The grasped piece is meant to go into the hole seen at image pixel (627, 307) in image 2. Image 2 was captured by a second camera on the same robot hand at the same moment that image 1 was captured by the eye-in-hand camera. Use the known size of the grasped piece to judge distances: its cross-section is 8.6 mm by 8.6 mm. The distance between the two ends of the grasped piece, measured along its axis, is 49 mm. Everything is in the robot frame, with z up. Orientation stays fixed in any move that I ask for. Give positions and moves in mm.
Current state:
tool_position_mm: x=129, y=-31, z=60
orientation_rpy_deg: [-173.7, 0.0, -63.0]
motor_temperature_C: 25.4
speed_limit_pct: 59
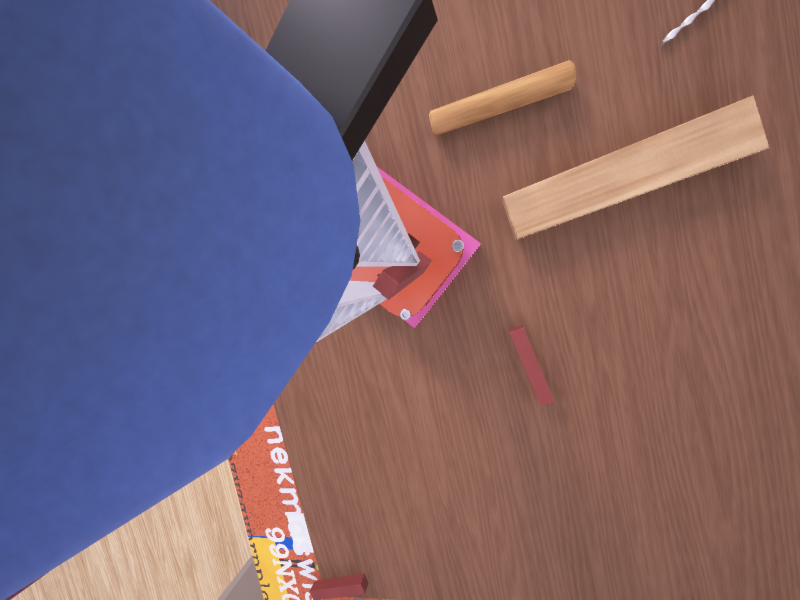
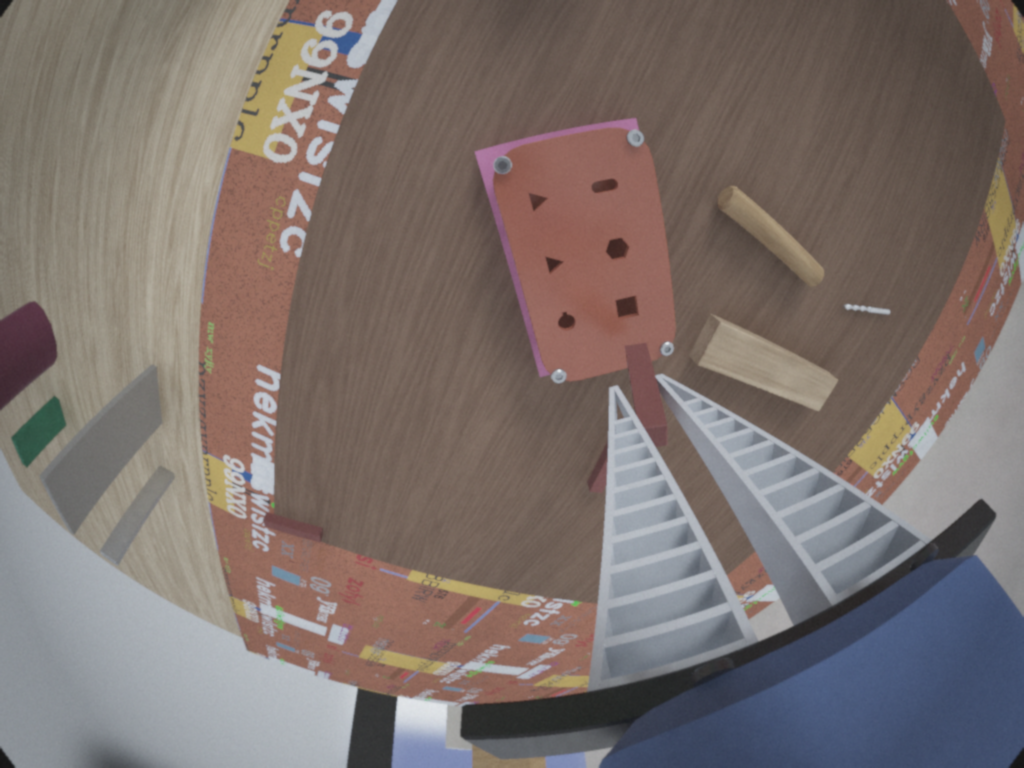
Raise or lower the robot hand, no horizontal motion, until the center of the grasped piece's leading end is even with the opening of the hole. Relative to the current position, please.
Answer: x=0, y=0, z=-13

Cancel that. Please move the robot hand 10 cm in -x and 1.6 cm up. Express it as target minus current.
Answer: x=-100, y=0, z=16
